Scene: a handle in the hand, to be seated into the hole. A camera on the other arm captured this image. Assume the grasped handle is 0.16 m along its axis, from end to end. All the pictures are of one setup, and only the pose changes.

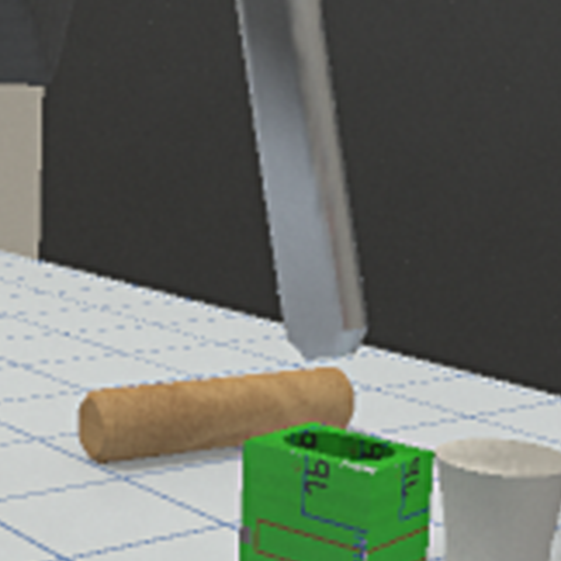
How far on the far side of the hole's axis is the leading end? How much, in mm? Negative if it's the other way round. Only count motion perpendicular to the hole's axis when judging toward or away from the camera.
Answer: -0.6

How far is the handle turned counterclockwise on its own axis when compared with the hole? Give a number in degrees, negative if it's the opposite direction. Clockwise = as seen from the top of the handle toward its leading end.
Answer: -1

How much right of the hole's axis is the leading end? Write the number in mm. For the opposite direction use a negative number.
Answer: -2.2

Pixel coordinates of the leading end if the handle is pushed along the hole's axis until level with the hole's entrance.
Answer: (325, 445)

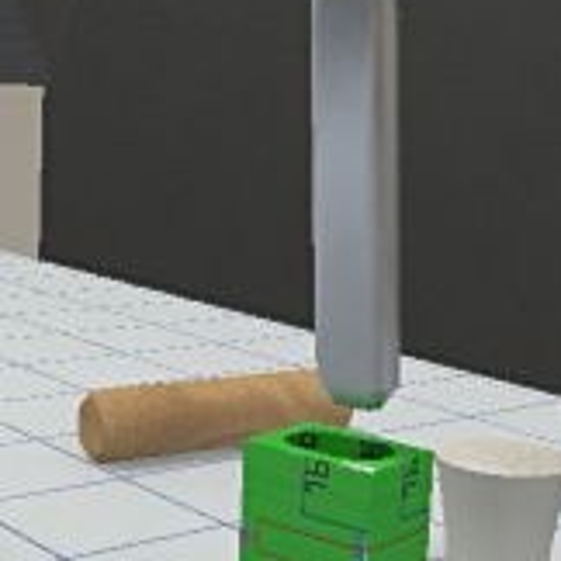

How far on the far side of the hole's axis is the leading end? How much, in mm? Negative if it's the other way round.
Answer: -1.8

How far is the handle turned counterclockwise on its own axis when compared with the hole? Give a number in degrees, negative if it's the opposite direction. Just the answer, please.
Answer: -2

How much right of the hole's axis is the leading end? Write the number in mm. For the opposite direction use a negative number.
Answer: 2.7

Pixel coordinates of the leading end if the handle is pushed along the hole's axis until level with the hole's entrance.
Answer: (355, 449)

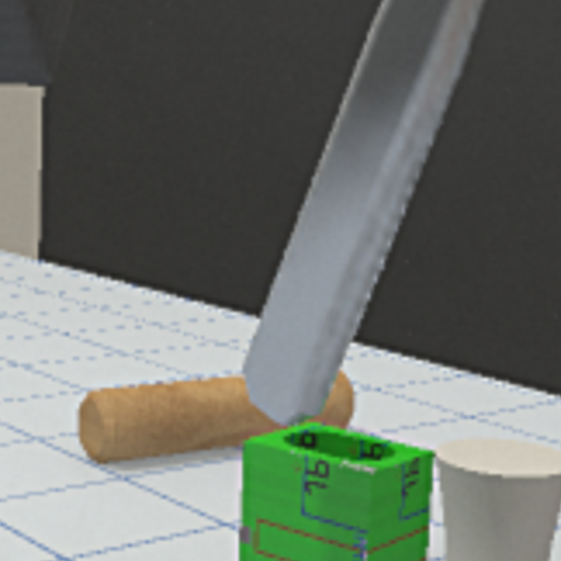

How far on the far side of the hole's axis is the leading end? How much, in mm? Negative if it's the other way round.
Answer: -15.6

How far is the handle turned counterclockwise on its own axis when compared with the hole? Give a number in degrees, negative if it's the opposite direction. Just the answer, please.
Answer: -3

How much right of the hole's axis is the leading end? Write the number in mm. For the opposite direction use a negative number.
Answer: -10.5

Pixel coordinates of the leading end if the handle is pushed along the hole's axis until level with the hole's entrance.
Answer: (270, 468)

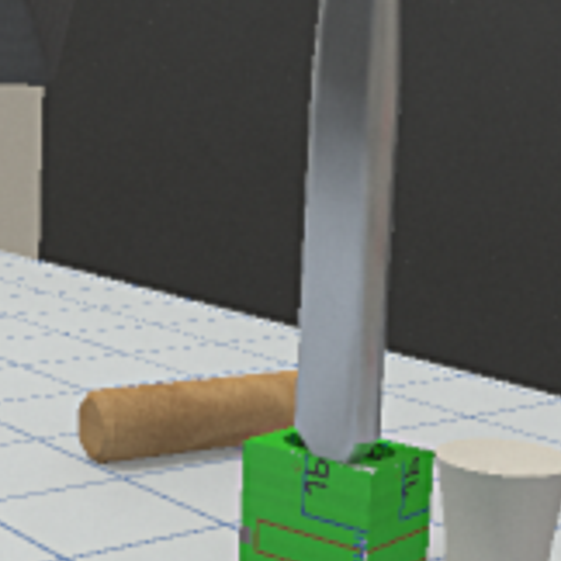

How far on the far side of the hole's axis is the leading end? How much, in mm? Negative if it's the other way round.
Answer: -7.2

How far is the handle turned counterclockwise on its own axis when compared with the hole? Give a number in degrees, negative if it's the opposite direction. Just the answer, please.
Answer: -1

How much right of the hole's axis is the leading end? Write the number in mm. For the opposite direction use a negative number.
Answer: -0.5

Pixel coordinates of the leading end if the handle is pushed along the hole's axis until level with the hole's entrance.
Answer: (335, 457)

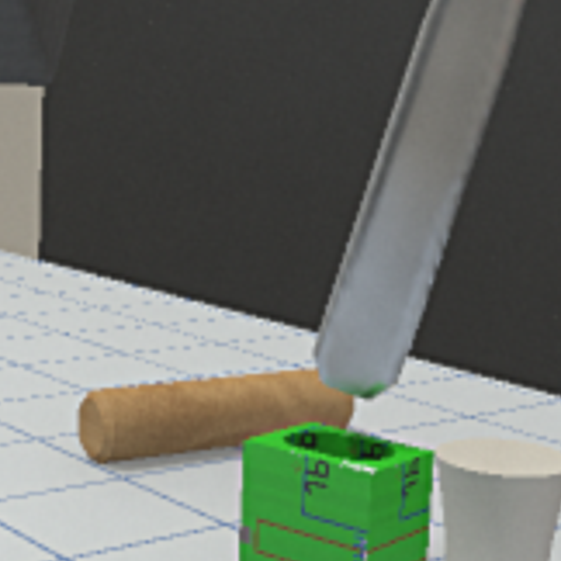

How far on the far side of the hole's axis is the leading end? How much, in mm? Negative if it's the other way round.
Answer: 3.4

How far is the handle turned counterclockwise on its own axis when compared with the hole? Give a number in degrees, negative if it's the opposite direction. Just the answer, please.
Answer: 28

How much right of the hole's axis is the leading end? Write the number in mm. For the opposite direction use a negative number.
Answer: 0.8

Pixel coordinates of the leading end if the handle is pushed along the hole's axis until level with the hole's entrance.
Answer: (344, 440)

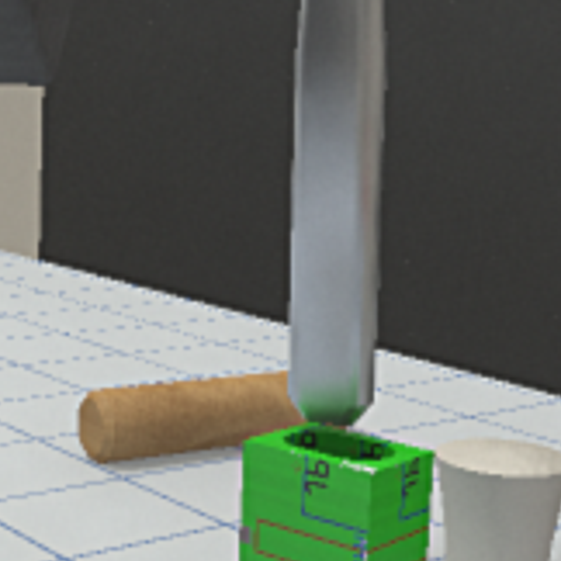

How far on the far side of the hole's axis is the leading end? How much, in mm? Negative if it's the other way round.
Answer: 7.3

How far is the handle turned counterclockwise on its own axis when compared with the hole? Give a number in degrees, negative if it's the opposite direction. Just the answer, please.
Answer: 16

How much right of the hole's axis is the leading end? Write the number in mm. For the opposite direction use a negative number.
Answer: -1.7

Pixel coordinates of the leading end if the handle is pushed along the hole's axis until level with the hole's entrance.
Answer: (329, 433)

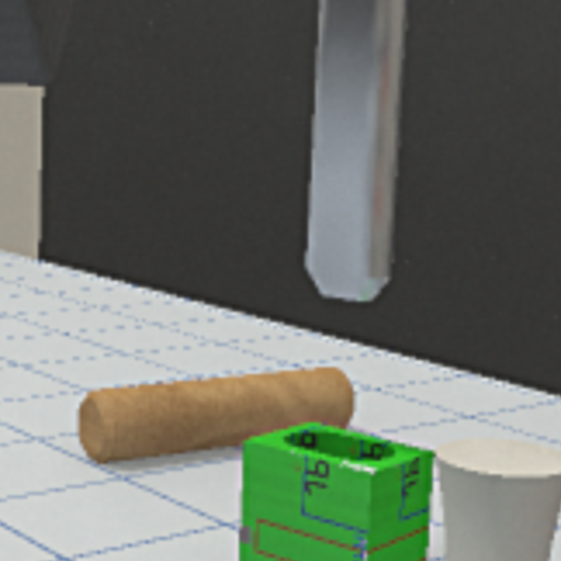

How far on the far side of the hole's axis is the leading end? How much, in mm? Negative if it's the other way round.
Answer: 0.0

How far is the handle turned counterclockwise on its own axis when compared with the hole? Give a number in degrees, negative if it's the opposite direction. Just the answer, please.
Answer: 0

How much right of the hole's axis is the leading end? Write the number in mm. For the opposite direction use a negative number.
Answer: 0.0

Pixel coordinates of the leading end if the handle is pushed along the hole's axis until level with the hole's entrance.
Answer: (338, 445)

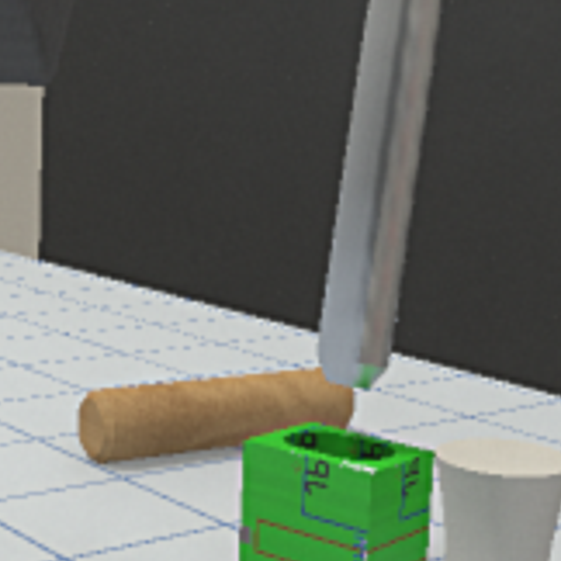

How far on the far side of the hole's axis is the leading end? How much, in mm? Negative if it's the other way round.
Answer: 1.0

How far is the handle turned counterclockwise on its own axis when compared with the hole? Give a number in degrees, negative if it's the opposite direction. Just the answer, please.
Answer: -19

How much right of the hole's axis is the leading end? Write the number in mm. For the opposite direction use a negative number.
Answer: 1.0

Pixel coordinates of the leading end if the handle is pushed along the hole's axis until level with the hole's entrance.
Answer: (345, 444)
